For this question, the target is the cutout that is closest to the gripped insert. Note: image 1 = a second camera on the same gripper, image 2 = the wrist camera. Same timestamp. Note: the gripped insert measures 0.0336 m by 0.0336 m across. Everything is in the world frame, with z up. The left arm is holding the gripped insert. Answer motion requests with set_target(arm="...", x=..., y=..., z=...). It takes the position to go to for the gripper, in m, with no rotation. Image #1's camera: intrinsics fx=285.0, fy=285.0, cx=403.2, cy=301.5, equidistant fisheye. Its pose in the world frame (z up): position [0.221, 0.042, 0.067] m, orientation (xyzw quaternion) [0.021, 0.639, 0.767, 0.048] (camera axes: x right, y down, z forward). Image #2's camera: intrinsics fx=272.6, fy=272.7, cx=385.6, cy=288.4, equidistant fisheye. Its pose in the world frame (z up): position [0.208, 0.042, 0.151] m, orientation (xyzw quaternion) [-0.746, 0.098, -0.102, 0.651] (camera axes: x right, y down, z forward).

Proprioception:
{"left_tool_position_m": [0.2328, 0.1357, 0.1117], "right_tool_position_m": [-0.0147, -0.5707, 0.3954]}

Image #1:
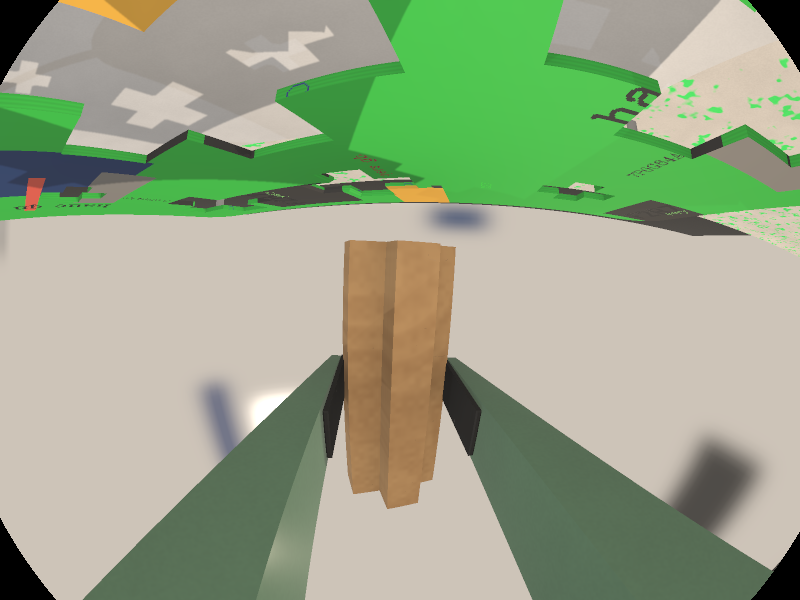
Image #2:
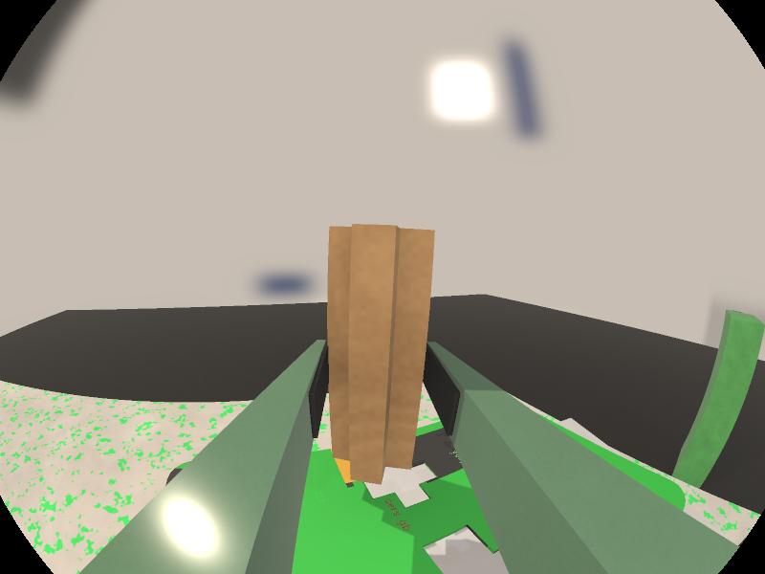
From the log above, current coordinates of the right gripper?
[-0.0147, -0.5707, 0.3954]
